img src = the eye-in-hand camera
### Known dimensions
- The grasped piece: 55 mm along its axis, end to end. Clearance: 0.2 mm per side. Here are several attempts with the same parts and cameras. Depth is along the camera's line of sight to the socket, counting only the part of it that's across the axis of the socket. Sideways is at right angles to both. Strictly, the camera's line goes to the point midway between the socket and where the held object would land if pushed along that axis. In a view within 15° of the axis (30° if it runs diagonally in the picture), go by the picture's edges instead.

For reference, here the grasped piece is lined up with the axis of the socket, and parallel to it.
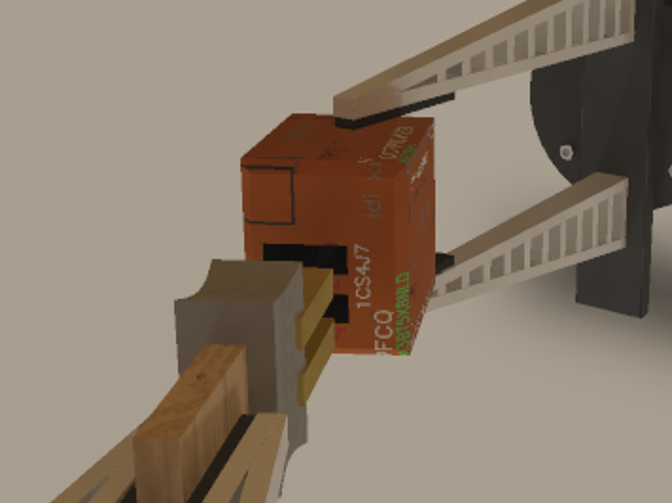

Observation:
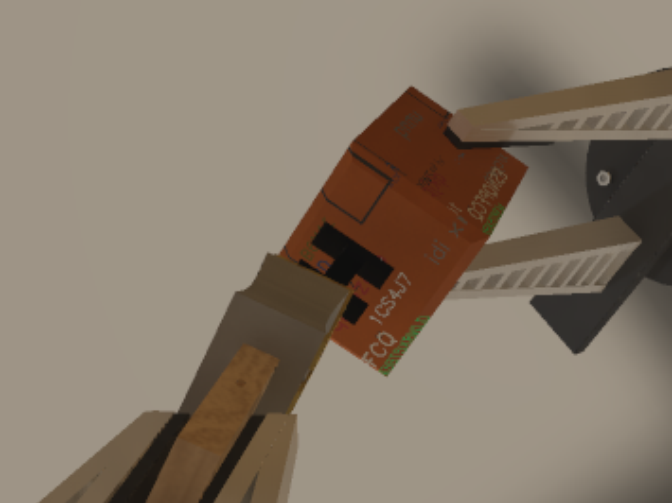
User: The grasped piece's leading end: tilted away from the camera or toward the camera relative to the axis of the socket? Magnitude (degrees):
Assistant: Away, 9°

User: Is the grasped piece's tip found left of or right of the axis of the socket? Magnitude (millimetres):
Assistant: Left, 2 mm

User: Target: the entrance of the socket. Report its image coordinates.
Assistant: (340, 274)

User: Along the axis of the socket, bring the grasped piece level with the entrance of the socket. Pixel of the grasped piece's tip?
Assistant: (326, 272)

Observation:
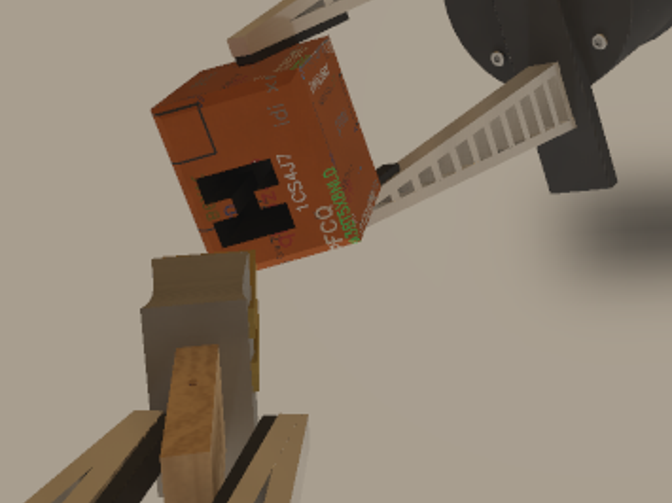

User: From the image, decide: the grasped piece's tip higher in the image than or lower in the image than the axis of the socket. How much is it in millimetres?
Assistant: Lower, 4 mm

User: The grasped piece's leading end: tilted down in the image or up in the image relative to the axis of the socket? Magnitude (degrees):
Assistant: Up, 4°

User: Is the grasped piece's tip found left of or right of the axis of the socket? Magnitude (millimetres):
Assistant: Right, 1 mm

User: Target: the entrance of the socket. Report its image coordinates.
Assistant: (246, 203)

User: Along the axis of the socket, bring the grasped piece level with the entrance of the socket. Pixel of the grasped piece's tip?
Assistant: (254, 225)

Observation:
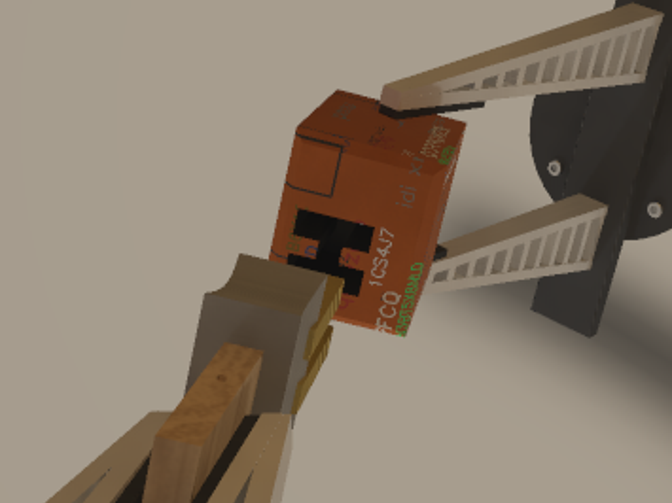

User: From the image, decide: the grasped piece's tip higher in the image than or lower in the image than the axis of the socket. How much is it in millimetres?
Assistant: 0 mm

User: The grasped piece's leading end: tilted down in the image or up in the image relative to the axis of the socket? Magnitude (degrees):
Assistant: 0°

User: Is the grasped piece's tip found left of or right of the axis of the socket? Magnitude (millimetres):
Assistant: 0 mm

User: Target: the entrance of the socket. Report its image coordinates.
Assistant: (328, 253)

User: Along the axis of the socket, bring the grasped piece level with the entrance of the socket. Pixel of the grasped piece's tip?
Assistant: (329, 253)

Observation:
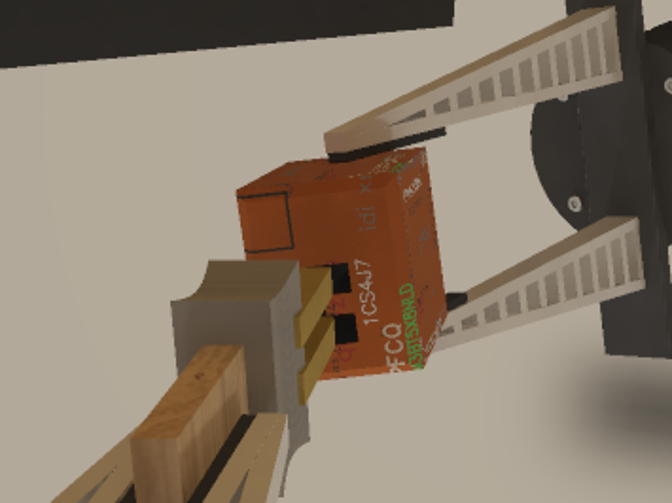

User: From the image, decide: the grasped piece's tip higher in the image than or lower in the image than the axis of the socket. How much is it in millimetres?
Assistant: Higher, 3 mm

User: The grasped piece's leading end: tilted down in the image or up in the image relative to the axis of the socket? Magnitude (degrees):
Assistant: Up, 7°

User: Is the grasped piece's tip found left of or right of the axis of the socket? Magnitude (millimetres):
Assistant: Left, 1 mm

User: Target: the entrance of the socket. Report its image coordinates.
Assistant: (312, 307)

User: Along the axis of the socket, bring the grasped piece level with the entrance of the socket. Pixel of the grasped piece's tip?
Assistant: (308, 288)

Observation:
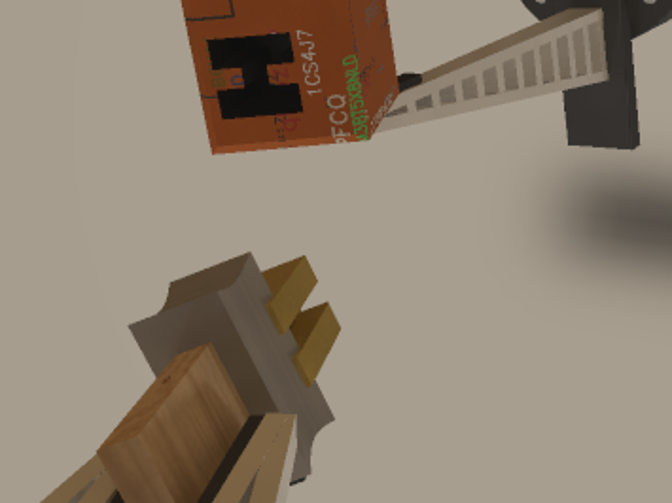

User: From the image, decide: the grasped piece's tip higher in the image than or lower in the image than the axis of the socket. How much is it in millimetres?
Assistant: Lower, 33 mm

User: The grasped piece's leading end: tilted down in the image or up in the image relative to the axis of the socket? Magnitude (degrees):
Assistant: Down, 3°

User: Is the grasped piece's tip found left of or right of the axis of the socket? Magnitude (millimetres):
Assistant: Right, 8 mm

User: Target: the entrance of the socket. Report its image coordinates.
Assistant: (255, 76)

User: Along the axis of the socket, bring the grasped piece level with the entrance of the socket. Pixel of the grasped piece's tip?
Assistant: (315, 255)

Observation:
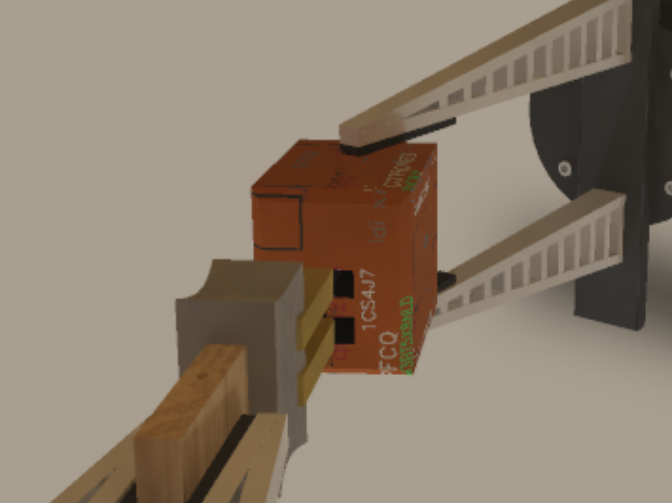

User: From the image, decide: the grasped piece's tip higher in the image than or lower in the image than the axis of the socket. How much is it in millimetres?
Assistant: Higher, 7 mm

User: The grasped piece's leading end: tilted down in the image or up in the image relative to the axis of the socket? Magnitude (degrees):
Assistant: 0°

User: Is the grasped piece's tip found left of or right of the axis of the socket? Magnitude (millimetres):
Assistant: Right, 1 mm

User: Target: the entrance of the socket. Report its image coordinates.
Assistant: (314, 306)

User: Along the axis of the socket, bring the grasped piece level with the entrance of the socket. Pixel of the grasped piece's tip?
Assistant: (315, 270)

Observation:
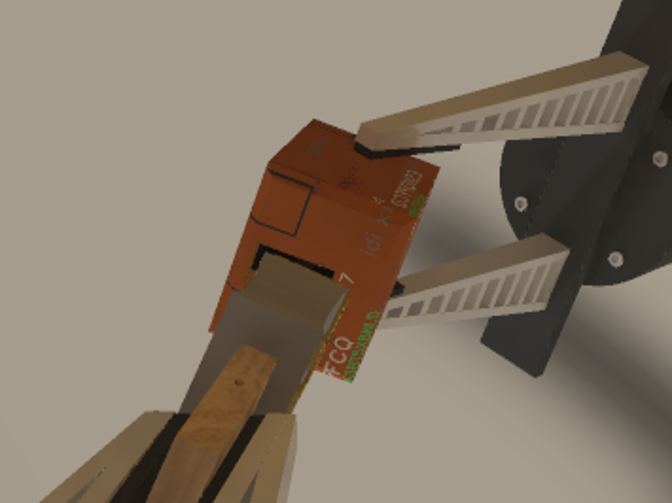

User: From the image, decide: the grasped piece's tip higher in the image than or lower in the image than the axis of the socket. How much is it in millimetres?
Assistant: Higher, 6 mm

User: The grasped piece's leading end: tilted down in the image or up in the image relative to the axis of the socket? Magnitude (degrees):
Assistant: 0°

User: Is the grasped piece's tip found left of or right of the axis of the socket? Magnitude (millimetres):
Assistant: Right, 8 mm

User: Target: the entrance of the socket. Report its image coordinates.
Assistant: (285, 291)

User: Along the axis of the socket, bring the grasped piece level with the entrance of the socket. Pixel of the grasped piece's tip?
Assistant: (326, 262)
